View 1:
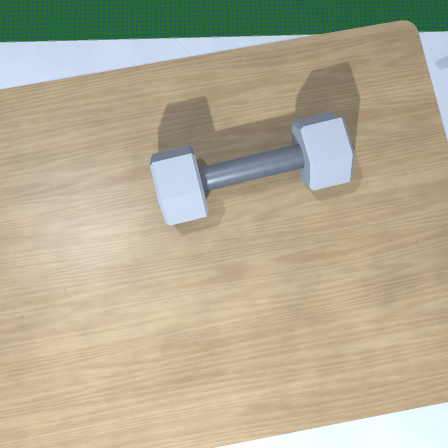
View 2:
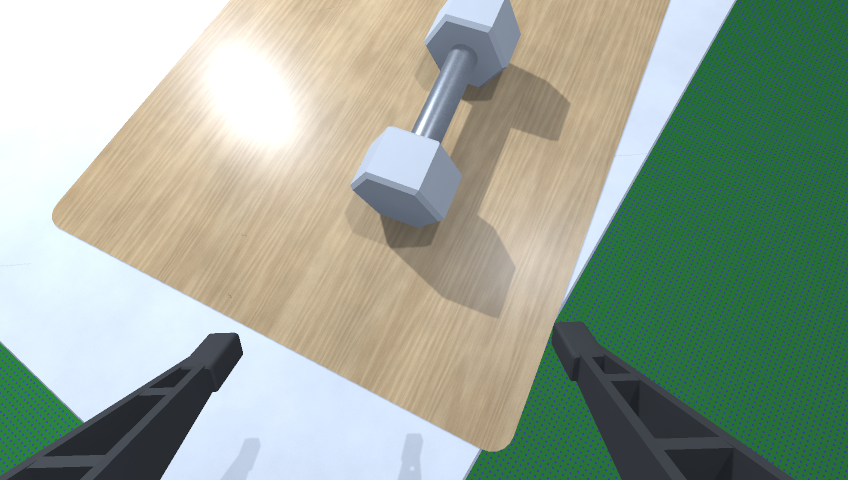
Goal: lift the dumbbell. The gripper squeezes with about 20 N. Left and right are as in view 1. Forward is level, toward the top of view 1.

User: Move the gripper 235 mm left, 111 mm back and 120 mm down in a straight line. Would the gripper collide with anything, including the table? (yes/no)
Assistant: no
